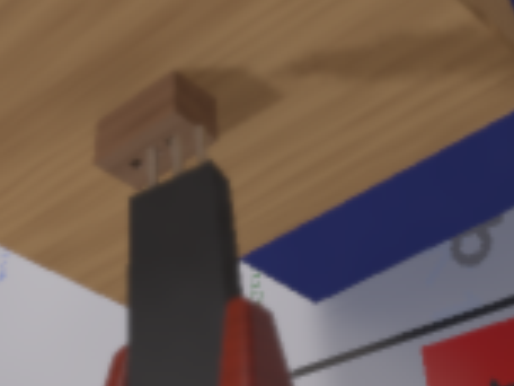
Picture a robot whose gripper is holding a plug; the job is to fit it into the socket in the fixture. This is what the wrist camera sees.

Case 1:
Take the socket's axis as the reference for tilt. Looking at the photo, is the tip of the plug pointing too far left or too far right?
It's pointing too far left.
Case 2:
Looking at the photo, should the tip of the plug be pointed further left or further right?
It should be pointed further right.
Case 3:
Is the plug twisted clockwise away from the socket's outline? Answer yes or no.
Yes
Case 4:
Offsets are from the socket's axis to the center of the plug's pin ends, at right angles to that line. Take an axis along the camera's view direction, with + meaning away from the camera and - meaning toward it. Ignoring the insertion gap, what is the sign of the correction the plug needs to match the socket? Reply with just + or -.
+
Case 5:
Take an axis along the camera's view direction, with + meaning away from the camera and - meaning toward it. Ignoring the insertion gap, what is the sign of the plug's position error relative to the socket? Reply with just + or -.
-
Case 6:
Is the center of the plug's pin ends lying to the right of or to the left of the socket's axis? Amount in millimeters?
right, 2.8 mm
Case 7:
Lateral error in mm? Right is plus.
2.8 mm
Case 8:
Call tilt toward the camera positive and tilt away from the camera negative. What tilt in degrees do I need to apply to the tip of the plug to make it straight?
+5°
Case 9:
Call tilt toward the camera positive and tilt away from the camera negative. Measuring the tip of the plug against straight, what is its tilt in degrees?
-5°
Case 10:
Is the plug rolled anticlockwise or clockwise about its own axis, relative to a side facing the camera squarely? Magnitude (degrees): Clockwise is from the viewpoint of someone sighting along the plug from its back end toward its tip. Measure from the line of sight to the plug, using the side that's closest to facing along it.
anticlockwise, 29°
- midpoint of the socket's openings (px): (155, 153)
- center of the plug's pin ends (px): (176, 139)
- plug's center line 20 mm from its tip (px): (183, 279)
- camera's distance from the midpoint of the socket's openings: 11.8 cm
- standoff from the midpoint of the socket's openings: 4.4 mm
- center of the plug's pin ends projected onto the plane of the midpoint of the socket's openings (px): (176, 112)
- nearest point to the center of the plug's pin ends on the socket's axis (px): (154, 180)
